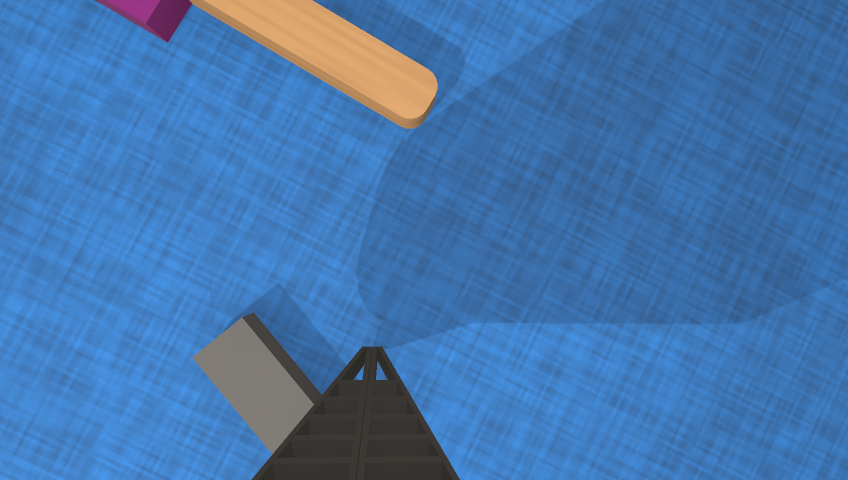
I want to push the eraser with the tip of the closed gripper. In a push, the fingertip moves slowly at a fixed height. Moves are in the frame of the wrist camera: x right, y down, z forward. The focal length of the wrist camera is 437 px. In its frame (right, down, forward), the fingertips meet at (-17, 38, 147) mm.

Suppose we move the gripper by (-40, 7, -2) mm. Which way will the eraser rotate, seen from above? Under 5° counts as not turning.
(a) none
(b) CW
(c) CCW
c

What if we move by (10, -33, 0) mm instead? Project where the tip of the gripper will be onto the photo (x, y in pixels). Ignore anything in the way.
(401, 254)

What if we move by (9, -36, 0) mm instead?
(400, 247)

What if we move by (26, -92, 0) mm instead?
(450, 82)

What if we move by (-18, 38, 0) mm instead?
(319, 466)
